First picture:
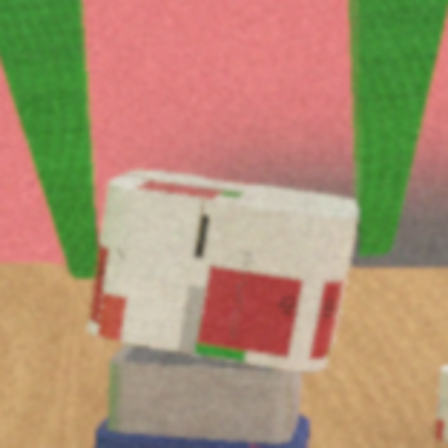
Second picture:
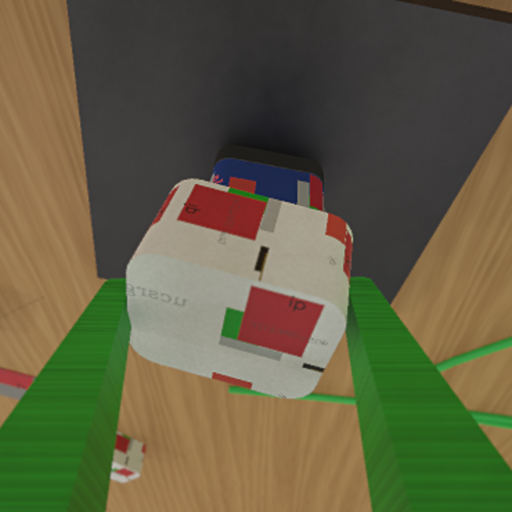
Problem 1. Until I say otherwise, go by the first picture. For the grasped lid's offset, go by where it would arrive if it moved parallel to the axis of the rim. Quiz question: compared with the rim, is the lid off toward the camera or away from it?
Toward it

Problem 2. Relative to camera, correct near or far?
Far

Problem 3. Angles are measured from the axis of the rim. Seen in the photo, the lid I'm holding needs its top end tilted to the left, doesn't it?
Yes

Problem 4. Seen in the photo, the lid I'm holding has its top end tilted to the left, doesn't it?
No

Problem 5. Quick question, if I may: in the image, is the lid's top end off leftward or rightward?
It is off 6° rightward.
